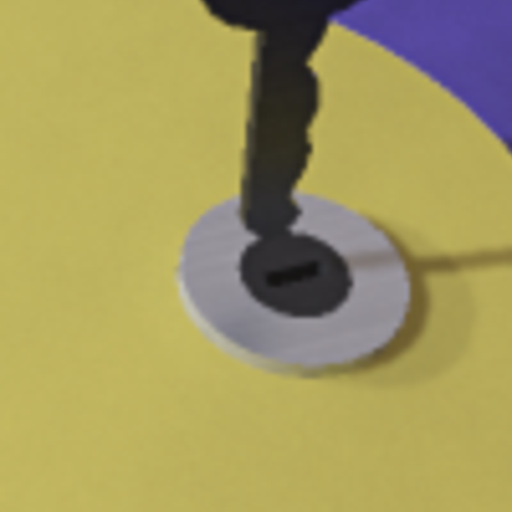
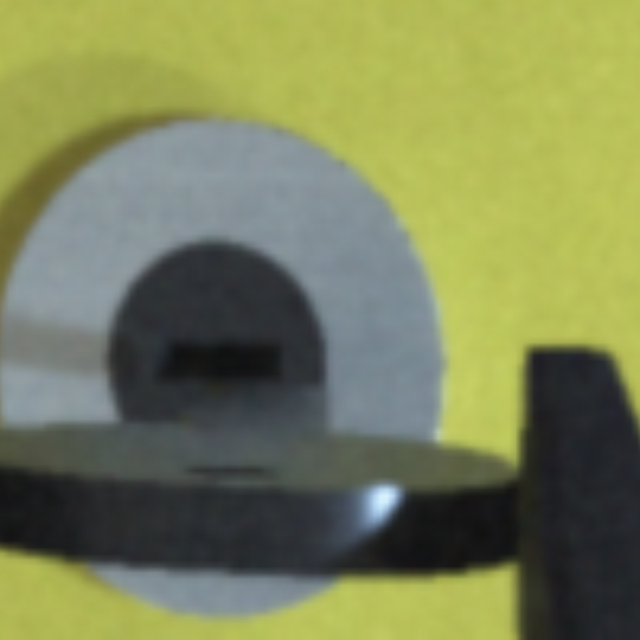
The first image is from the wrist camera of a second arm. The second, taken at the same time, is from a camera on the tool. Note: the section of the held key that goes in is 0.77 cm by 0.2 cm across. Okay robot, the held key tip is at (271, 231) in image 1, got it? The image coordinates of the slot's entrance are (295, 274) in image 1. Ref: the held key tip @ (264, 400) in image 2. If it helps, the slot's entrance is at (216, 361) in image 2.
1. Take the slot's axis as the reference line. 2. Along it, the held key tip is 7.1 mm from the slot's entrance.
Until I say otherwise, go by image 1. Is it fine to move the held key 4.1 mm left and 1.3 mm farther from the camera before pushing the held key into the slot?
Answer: No. That move goes the wrong way. Tilt the held key's tail end 5° right and 5° farther from the camera, pivoting on its leading end. Twist it 2° counterclockwise, as seen from its tail end. Move the held key 4.1 mm right and 1.3 mm farther from the camera. Then guide it straight in.
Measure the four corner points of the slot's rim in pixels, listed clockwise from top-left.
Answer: (262, 274), (320, 260), (329, 273), (270, 288)
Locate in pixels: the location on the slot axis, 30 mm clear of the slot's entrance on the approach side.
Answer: (349, 87)
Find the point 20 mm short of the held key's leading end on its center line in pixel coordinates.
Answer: (284, 110)
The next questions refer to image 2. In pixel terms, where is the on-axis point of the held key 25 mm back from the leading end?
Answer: (252, 443)
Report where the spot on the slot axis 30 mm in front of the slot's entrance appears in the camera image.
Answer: (118, 410)
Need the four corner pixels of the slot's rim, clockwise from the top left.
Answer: (152, 340), (280, 341), (281, 382), (152, 381)
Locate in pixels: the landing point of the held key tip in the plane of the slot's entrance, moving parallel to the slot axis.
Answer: (281, 388)
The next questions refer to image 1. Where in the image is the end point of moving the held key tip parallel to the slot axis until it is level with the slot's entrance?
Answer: (260, 272)
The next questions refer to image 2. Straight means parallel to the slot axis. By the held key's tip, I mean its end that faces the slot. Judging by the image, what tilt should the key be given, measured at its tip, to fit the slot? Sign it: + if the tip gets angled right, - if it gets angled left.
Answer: 7°
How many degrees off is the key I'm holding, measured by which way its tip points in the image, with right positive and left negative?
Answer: -7°
